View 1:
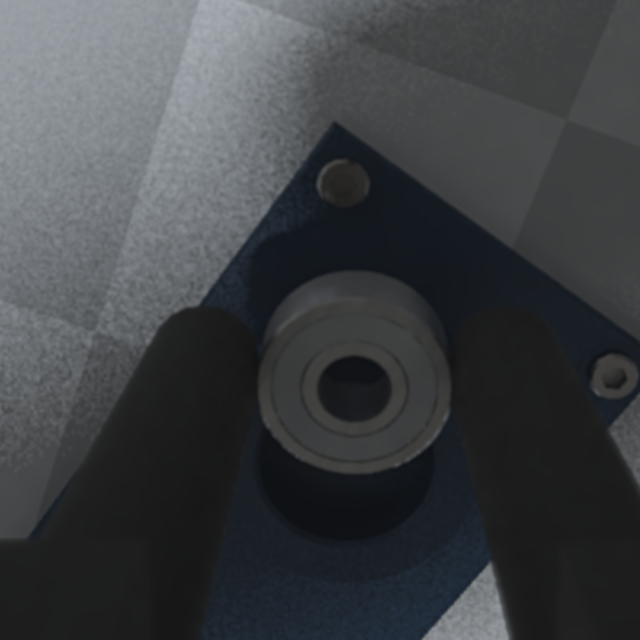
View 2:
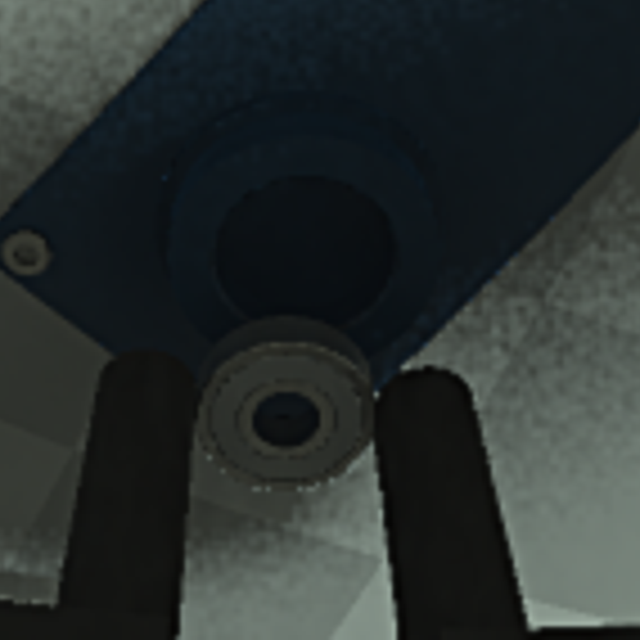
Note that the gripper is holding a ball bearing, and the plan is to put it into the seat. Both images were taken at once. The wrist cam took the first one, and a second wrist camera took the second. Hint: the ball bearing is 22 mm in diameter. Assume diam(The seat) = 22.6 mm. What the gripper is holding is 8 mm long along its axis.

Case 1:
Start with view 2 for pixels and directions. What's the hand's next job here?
Tilt the ball bearing's back end 3° away from the camera, pivoting on its leading end. Move the ball bearing 3.5 mm right and 16.8 mm towards the camera. Then guide it straight in.
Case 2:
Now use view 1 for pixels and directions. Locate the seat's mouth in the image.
(346, 466)
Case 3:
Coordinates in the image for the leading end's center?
(354, 357)
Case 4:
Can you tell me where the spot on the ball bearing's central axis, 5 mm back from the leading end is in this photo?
(354, 377)
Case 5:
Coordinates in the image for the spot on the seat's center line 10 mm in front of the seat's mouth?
(345, 509)
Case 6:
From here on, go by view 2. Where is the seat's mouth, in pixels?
(304, 259)
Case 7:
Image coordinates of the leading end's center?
(284, 391)
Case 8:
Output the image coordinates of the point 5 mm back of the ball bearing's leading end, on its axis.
(285, 409)
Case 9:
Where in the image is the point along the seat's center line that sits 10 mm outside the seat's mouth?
(307, 295)
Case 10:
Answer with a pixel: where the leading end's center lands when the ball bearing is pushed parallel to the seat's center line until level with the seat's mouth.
(283, 372)
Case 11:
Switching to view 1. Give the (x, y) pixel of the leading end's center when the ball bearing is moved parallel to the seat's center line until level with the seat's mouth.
(355, 341)
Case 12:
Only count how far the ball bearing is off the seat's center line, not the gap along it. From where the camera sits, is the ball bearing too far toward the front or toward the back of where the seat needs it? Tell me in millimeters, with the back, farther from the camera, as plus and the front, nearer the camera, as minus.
-17.2 mm
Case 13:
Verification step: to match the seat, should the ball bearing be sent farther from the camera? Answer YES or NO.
YES
